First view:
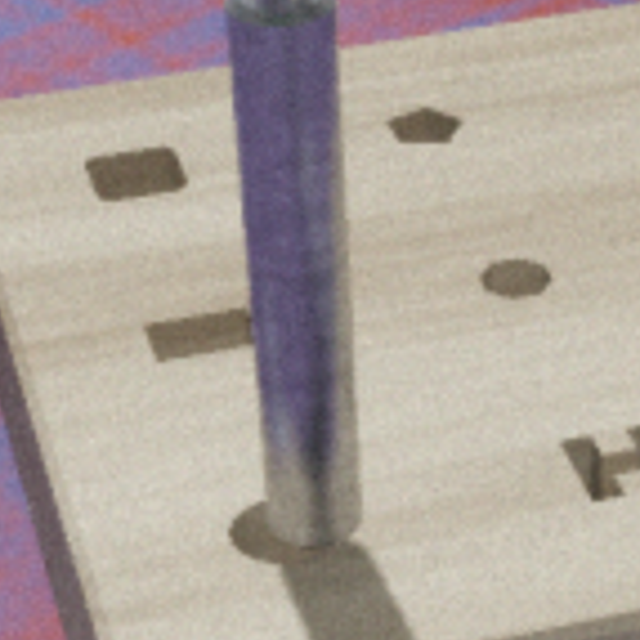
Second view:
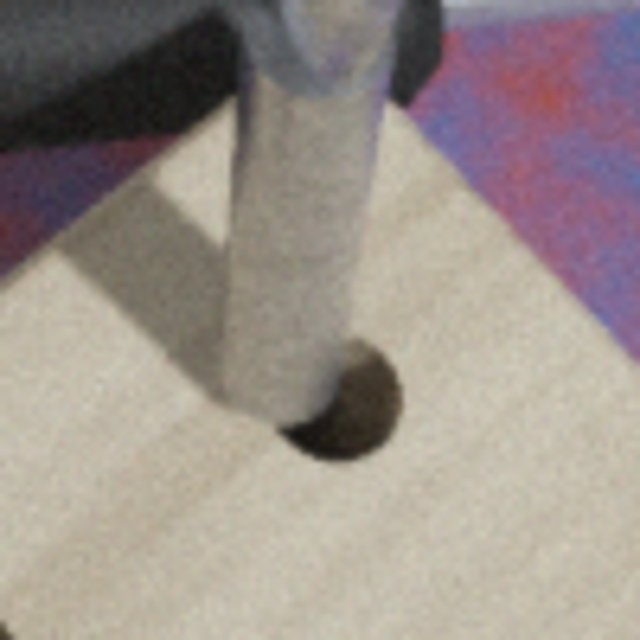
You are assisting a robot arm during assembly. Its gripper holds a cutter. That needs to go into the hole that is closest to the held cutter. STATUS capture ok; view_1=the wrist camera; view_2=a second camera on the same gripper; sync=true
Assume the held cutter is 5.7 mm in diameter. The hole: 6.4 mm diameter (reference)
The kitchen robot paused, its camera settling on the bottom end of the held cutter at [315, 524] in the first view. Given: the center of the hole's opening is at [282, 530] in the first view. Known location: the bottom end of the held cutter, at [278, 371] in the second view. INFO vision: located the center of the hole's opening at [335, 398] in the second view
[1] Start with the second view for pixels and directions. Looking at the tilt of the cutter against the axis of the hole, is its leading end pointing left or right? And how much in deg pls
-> 0°
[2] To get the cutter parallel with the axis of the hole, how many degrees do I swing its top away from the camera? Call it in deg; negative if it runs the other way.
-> 0
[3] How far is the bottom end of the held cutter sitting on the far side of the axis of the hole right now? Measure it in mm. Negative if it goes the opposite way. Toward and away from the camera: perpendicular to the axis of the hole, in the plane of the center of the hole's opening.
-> 0.2
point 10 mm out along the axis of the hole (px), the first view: [271, 394]
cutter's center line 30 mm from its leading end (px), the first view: [284, 64]
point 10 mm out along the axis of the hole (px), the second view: [347, 312]
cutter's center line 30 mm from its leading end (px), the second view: [314, 71]
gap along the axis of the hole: 1.7 mm
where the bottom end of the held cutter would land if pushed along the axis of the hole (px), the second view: [277, 385]
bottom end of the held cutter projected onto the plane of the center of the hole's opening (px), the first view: [317, 546]
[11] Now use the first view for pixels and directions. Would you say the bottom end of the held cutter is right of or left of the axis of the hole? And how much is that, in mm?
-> right, 2.0 mm
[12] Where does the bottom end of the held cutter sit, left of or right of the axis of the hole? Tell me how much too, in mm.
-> right, 2.0 mm
